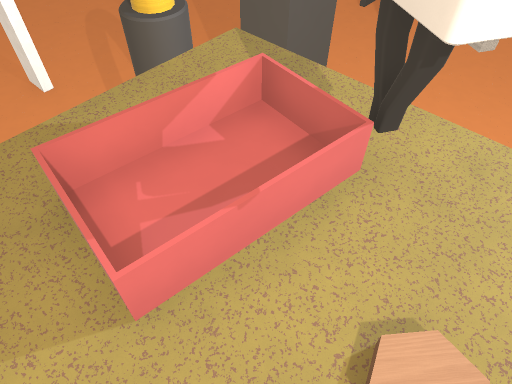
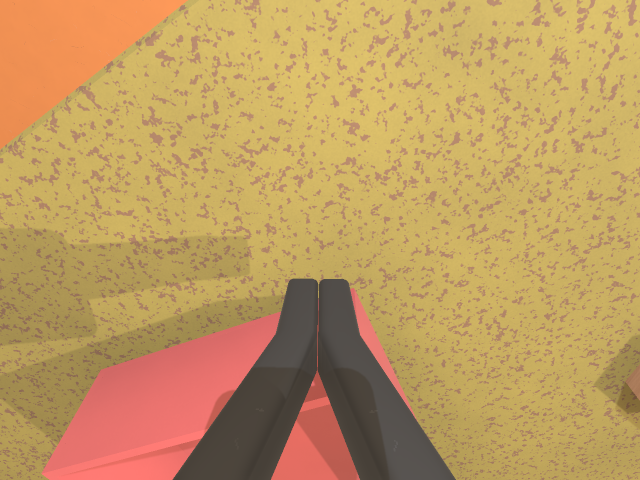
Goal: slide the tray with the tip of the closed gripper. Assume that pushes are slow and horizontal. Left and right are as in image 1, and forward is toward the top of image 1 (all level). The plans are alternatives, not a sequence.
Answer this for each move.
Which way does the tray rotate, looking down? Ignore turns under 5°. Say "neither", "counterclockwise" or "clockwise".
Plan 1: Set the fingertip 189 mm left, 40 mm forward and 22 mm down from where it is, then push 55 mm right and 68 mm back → clockwise
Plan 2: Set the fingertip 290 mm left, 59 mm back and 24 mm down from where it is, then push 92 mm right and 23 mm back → counterclockwise
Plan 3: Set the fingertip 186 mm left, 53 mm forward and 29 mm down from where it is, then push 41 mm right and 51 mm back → clockwise
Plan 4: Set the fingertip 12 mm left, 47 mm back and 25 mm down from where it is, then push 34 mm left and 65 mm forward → counterclockwise
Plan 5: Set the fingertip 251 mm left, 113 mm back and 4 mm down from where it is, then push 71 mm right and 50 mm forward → neither
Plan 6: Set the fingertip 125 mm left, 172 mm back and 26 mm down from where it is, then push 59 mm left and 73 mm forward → clockwise
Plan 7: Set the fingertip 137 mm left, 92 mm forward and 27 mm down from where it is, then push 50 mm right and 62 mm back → clockwise
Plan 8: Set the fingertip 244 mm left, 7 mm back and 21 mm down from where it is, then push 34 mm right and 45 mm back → counterclockwise
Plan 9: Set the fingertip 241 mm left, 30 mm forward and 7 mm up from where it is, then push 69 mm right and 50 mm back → neither
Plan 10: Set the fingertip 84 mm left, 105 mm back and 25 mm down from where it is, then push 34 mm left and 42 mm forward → neither
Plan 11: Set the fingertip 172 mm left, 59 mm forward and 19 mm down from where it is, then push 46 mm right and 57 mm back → clockwise
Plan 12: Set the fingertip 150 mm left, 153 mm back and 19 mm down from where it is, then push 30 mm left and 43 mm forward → clockwise
